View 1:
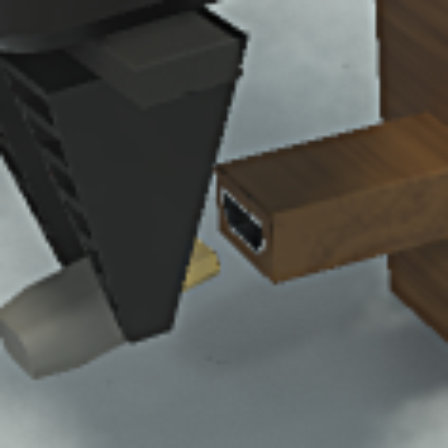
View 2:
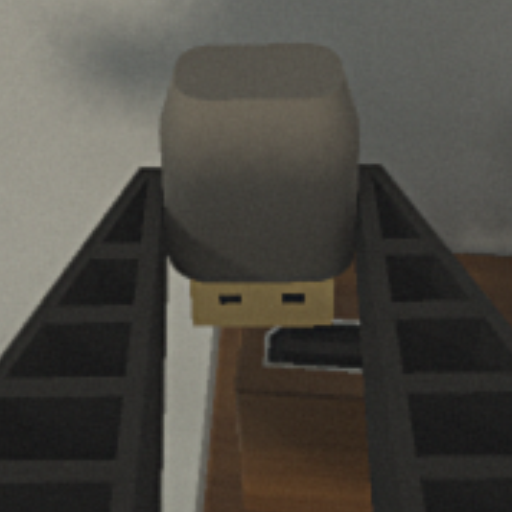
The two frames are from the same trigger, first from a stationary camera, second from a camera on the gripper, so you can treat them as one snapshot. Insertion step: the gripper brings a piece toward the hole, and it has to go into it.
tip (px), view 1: (203, 250)
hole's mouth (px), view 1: (243, 224)
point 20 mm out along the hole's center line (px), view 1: (118, 256)
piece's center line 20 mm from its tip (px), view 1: (81, 312)
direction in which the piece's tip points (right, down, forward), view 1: [0.84, -0.36, 0.40]
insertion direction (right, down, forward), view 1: [0.88, -0.14, 0.46]
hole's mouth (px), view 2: (335, 345)
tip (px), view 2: (262, 309)
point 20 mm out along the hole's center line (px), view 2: (342, 250)
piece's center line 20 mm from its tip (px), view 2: (259, 163)
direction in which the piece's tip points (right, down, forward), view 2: [0.03, 0.84, 0.54]
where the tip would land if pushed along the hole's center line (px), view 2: (263, 352)
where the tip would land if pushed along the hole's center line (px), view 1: (263, 235)
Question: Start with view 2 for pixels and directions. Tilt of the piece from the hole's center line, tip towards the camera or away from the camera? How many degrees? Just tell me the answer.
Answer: 13° towards
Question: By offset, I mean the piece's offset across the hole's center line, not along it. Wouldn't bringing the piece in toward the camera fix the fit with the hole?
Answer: No
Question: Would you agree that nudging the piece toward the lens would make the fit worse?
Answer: Yes
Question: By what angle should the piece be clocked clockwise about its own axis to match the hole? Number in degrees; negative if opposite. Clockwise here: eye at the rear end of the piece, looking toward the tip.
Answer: 5
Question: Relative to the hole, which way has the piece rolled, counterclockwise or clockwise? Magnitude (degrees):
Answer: 5° counterclockwise
